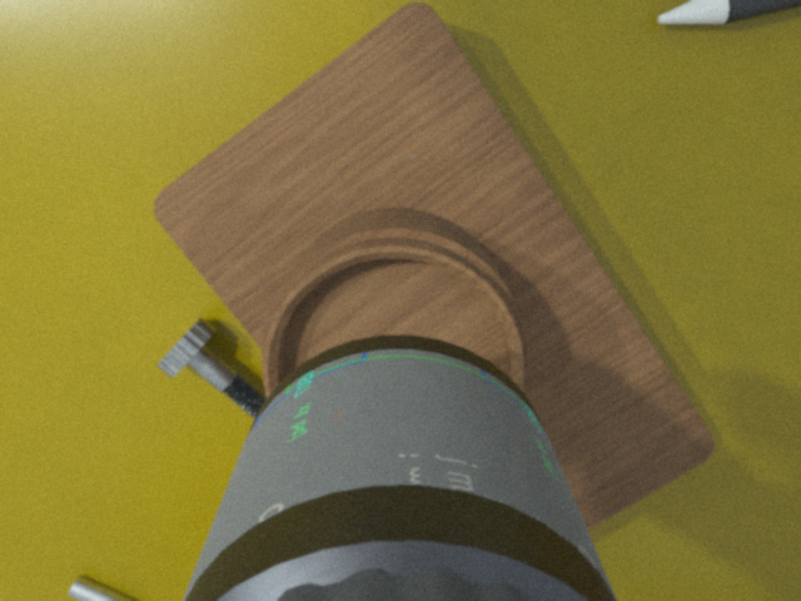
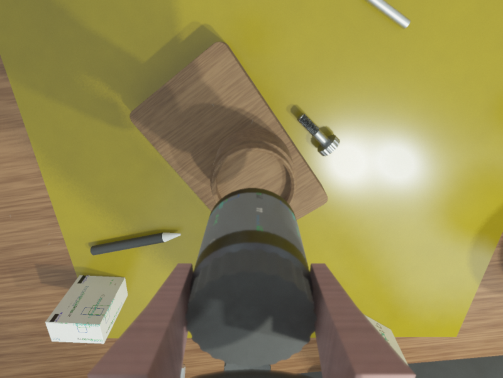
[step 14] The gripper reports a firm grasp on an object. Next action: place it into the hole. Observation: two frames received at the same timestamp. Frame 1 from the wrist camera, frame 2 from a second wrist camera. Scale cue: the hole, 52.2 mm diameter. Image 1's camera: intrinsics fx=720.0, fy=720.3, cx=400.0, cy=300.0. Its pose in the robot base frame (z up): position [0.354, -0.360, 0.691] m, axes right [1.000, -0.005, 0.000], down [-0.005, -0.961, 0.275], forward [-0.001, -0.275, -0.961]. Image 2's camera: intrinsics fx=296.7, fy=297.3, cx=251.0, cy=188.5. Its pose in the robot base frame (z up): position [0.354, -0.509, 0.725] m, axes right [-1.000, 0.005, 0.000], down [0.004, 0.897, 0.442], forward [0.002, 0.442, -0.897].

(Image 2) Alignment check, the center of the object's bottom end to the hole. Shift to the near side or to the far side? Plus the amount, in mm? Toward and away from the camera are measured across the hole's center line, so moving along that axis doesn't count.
Near side, 1 mm
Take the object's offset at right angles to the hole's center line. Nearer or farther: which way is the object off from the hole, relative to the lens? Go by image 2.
Farther
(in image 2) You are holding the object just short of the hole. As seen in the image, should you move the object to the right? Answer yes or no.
Yes
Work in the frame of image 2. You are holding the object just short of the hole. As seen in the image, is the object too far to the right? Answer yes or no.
No
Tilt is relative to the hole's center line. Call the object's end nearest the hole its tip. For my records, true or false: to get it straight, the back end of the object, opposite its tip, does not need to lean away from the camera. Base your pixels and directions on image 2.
False
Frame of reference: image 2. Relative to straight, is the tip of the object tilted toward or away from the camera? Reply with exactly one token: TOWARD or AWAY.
AWAY
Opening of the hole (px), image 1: (393, 375)
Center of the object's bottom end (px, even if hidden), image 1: (397, 471)
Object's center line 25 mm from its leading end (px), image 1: (398, 576)
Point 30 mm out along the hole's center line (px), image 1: (392, 437)
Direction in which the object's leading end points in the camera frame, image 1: [-0.01, -0.31, 0.95]
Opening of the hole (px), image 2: (253, 188)
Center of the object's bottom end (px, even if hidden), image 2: (252, 226)
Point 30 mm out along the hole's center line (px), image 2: (253, 210)
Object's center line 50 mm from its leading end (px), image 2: (251, 292)
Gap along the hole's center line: 45 mm
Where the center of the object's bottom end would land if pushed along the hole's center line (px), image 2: (252, 190)
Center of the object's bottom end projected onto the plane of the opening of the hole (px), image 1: (398, 369)
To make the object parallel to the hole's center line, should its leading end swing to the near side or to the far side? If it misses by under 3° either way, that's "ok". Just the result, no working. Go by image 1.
ok
